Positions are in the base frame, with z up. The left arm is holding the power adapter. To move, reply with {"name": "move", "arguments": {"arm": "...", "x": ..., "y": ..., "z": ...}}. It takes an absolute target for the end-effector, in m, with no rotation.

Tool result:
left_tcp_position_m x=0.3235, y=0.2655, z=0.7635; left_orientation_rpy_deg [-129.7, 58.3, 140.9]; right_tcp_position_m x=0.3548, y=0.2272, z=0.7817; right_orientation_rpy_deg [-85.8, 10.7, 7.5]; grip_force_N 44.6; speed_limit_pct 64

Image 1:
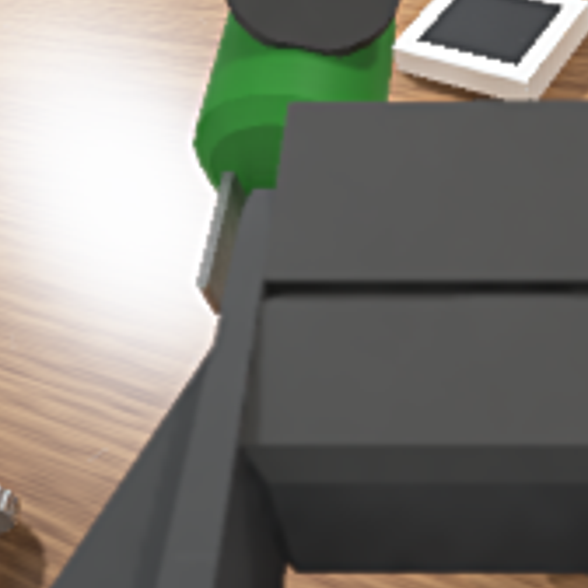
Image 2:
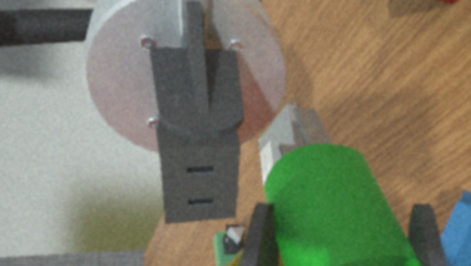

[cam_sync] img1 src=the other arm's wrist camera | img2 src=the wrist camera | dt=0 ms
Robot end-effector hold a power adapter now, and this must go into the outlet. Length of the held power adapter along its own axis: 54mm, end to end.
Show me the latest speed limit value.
64%
